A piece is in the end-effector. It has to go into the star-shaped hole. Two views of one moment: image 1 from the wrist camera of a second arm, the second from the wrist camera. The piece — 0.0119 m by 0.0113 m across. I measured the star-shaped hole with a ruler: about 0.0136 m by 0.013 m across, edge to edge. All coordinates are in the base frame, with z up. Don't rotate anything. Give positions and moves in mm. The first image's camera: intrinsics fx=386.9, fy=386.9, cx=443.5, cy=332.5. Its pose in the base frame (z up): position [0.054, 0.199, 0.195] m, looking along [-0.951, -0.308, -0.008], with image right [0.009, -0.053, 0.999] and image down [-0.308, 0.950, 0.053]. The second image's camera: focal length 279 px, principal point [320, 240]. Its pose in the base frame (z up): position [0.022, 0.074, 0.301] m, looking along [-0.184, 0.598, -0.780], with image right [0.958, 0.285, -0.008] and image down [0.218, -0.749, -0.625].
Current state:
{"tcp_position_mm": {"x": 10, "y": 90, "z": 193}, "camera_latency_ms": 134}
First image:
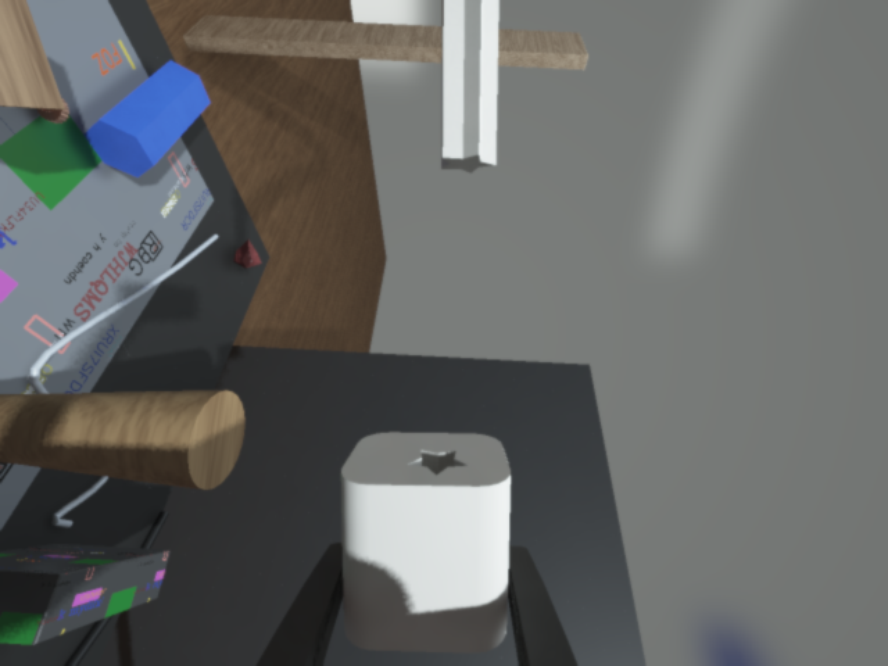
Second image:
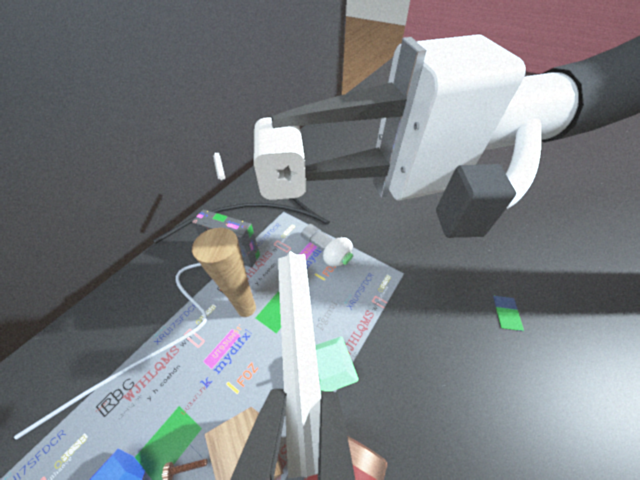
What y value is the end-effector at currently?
90 mm

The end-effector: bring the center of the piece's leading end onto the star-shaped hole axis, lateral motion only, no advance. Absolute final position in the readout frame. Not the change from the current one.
{"x": 10, "y": 90, "z": 187}

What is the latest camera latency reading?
134 ms

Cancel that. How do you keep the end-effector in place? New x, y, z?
{"x": 10, "y": 90, "z": 193}
